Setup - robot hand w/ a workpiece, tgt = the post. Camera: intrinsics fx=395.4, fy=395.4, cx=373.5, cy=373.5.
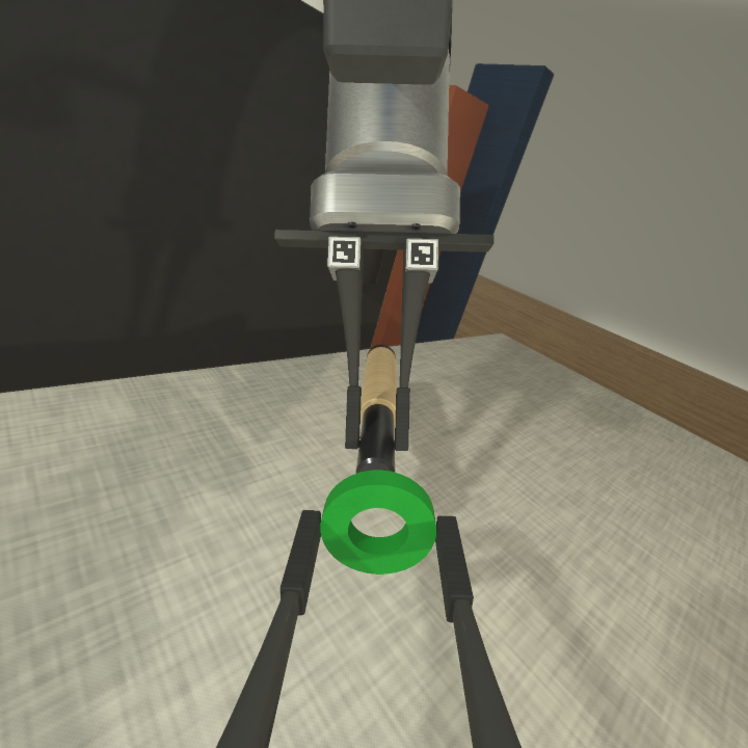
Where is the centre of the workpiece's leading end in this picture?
(378, 515)
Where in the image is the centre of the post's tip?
(375, 476)
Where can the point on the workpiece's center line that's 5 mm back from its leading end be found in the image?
(378, 524)
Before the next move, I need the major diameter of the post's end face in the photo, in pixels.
33 px
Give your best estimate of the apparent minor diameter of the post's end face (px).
27 px
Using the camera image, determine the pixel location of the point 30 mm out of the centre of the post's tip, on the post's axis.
(373, 520)
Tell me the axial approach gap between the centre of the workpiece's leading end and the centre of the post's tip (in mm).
37 mm
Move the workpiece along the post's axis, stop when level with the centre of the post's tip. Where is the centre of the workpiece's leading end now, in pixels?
(380, 460)
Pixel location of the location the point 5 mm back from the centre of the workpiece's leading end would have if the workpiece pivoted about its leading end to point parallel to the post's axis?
(378, 524)
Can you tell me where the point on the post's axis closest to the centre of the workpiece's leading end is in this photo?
(372, 533)
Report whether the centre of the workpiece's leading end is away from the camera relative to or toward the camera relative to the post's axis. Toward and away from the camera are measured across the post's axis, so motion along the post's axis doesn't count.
toward
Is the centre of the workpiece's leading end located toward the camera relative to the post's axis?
yes
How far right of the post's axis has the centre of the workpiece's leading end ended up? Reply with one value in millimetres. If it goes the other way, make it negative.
2
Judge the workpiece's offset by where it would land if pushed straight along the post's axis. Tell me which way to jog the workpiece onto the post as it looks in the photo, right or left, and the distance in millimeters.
Left, 2 millimeters
